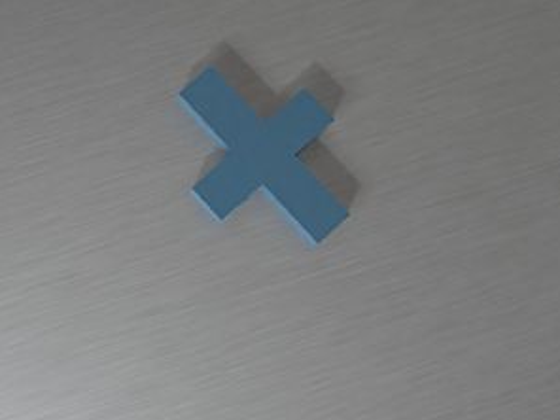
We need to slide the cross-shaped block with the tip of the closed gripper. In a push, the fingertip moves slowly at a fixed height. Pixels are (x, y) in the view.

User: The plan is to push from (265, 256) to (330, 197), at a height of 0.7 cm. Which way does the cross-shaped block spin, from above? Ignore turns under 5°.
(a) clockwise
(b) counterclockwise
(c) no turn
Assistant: b
